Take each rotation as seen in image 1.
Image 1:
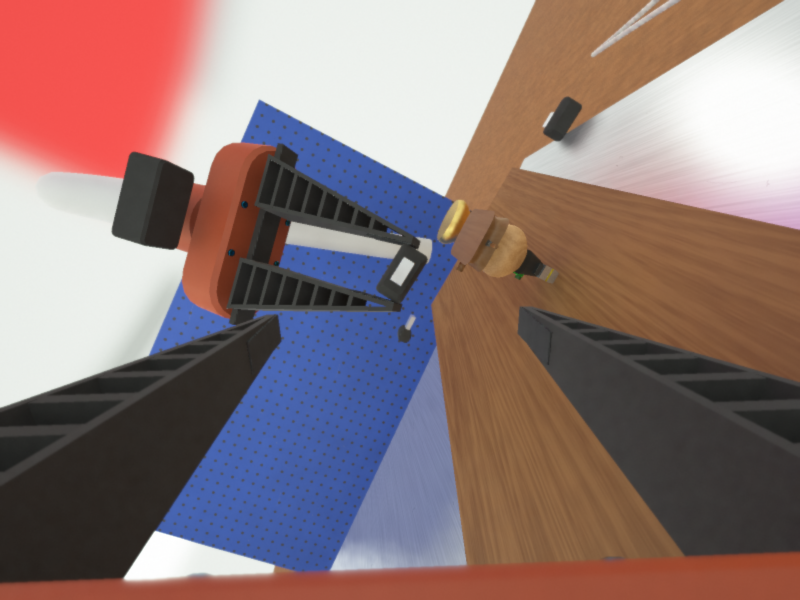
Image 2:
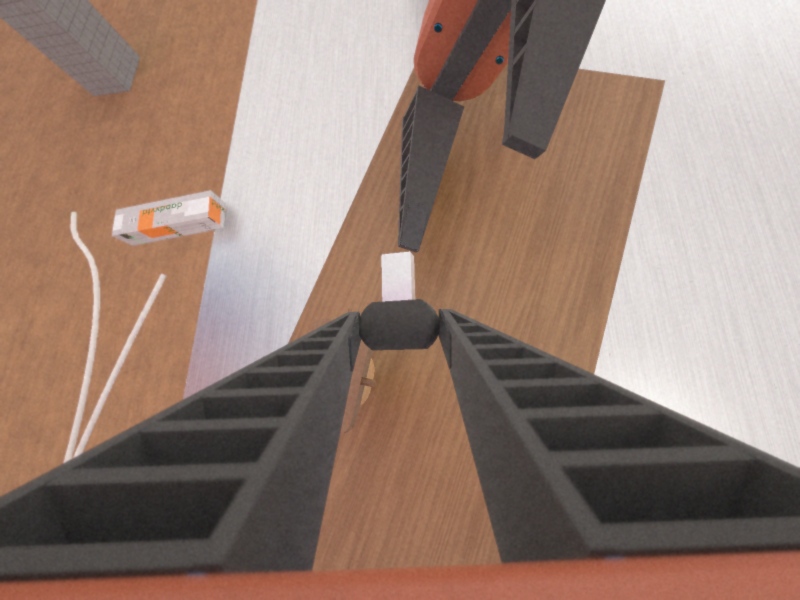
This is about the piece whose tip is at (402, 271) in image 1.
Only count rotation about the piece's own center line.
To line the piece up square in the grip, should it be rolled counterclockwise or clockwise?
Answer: counterclockwise
